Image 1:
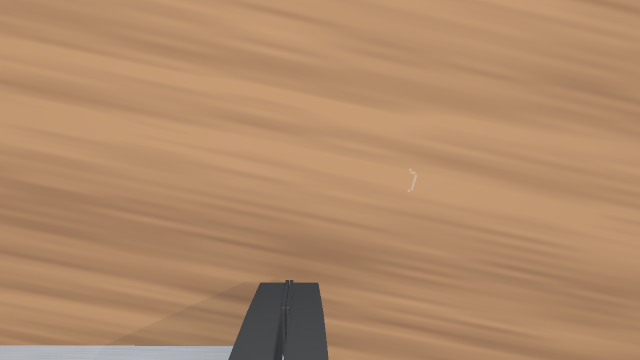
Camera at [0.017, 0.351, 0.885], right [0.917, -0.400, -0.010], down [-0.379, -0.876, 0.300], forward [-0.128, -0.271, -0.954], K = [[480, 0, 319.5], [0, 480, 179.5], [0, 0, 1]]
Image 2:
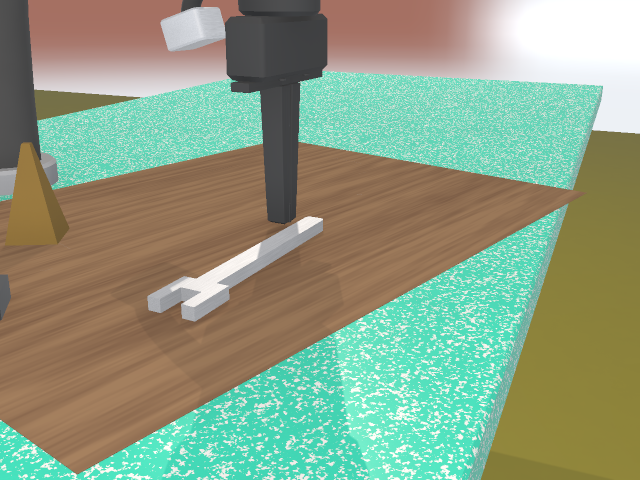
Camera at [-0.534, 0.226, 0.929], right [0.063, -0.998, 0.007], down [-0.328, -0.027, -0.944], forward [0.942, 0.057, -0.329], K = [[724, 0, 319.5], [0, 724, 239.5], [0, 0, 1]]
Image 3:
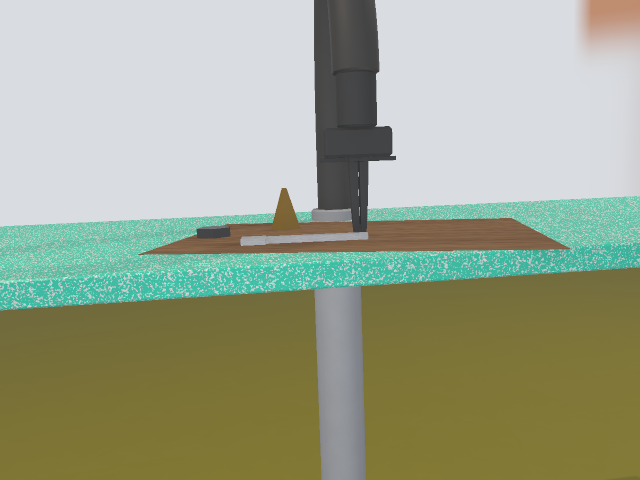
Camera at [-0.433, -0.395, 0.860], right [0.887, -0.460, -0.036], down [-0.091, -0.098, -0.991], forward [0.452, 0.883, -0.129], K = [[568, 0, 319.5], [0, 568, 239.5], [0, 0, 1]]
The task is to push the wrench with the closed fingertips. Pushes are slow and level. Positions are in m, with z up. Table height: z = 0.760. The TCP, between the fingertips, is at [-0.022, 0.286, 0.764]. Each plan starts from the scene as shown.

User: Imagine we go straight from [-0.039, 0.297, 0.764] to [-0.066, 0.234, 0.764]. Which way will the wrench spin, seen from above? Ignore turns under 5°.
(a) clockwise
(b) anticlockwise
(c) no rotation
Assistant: a

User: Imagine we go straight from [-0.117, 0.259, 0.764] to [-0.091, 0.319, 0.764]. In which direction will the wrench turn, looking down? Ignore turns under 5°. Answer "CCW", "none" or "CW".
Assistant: CCW

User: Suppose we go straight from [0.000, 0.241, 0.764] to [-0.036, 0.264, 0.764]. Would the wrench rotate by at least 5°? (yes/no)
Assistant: no
